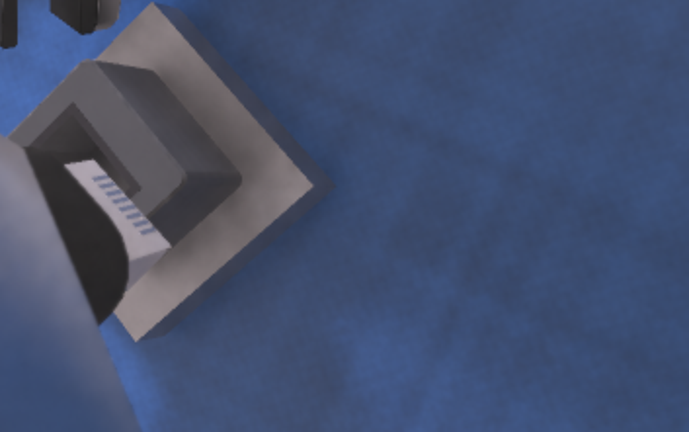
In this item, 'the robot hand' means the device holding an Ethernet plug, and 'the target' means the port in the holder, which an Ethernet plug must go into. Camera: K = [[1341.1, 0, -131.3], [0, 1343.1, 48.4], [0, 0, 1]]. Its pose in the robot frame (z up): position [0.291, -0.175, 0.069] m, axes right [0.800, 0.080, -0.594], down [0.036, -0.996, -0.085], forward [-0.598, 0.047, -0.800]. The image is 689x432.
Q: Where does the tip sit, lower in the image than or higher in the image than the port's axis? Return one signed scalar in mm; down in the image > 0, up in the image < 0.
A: 6.2

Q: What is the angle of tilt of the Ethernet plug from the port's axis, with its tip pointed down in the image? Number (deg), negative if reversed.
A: -6

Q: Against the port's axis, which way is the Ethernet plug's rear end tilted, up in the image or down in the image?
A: down

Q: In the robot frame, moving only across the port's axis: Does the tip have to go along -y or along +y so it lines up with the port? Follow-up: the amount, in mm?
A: +y, 4.3 mm

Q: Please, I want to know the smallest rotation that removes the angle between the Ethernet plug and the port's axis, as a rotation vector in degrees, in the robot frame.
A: [-5, -2, 0]

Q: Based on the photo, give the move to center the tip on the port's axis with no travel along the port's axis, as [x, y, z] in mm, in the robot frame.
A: [-18.5, 4.3, 0.0]

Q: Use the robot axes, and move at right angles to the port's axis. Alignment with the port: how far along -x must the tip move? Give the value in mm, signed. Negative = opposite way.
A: 18.5

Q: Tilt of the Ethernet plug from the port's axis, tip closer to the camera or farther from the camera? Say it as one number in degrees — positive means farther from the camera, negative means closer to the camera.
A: 1

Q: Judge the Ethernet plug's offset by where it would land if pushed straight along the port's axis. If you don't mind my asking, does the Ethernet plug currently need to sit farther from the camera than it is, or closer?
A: farther

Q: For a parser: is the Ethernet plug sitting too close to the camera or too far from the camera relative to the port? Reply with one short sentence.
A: It is too close to the camera.
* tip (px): (111, 224)
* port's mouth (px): (81, 168)
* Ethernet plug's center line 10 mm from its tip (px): (66, 236)
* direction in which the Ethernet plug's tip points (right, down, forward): [0.58, -0.01, 0.82]
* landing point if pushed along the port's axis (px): (220, 219)
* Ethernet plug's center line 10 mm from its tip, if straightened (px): (64, 226)
